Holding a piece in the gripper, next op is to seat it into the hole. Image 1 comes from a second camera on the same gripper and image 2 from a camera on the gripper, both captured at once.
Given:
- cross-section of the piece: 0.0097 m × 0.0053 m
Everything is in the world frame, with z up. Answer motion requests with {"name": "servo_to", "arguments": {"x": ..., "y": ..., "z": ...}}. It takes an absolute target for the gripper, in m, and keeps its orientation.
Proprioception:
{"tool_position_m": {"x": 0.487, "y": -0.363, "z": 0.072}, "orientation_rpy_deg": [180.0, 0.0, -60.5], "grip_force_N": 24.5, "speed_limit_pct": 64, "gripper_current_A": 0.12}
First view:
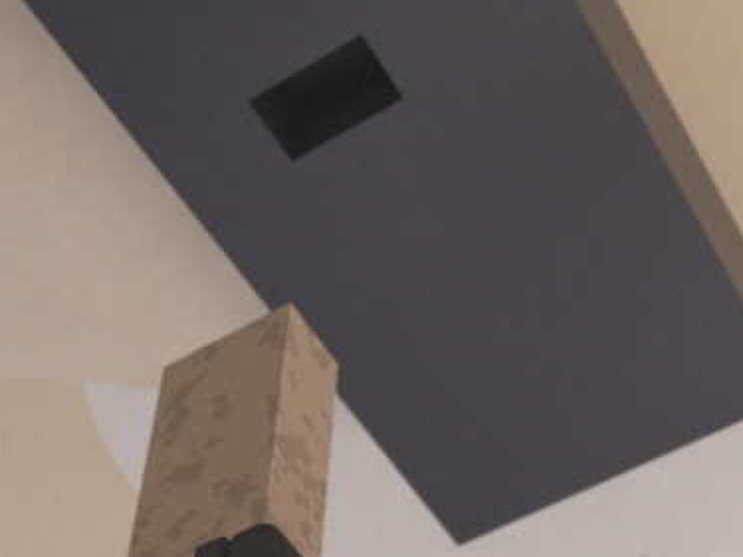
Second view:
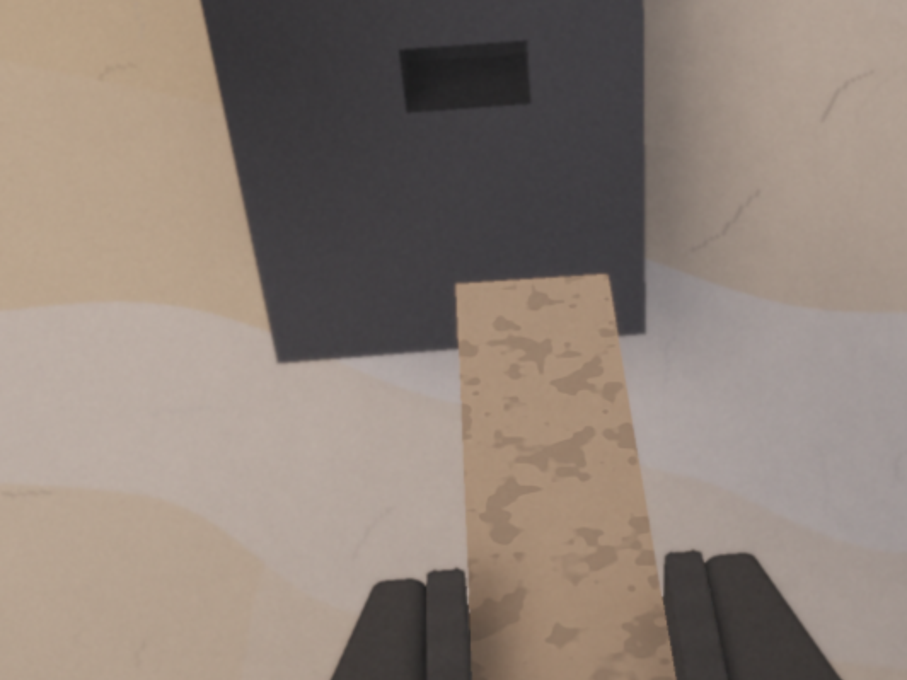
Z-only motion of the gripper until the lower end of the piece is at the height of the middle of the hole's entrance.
{"name": "servo_to", "arguments": {"x": 0.487, "y": -0.363, "z": 0.042}}
